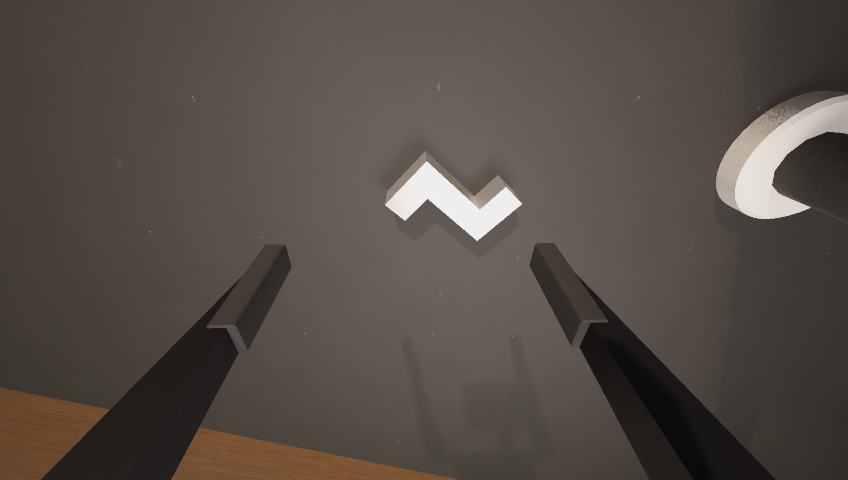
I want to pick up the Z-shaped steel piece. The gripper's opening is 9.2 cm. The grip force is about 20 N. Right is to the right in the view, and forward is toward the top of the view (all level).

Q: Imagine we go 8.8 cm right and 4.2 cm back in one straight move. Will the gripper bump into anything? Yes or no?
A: No
